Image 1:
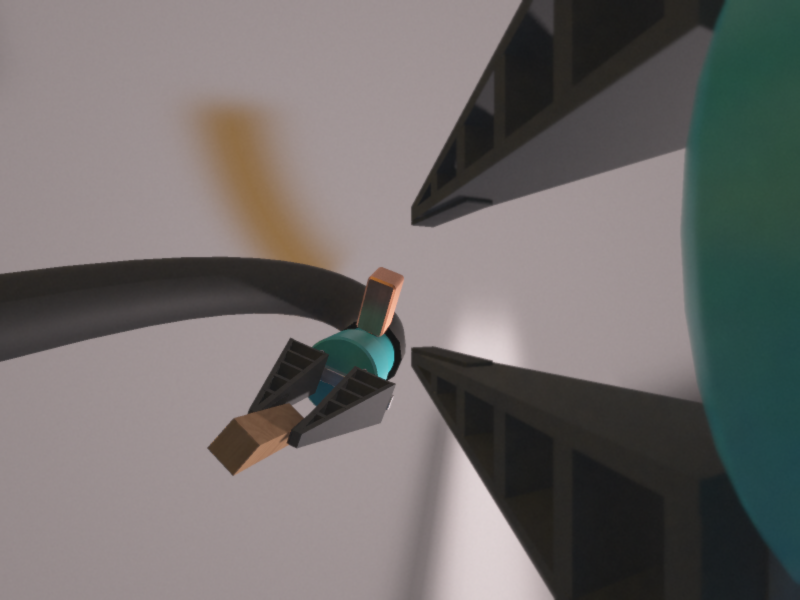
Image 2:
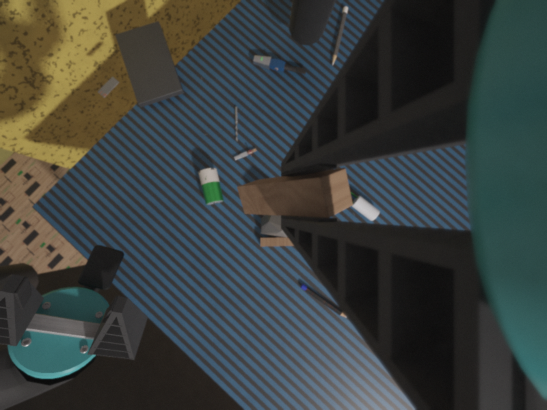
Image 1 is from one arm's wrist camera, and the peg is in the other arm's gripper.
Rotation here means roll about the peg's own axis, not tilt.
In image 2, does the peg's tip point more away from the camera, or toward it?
Away
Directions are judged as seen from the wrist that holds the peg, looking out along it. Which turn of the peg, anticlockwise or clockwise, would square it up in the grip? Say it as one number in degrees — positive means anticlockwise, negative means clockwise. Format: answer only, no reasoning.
-18
